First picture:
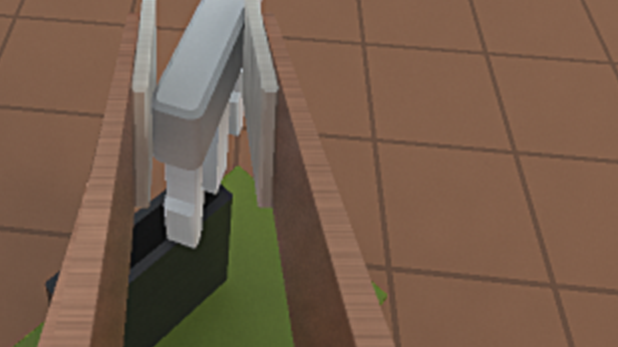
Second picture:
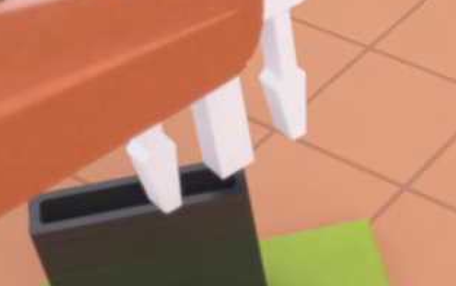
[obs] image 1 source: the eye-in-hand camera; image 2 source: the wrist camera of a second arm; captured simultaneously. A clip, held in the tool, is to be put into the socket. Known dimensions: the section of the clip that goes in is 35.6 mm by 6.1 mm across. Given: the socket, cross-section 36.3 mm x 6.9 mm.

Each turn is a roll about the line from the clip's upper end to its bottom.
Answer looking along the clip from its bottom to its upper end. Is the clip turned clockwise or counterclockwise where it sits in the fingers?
Counterclockwise
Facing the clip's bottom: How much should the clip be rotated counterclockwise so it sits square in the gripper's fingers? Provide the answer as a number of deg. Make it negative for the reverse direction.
-20
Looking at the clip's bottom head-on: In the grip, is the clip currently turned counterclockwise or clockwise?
Counterclockwise
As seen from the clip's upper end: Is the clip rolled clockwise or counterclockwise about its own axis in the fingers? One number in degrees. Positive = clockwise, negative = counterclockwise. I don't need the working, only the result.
20
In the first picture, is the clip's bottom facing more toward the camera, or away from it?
Away
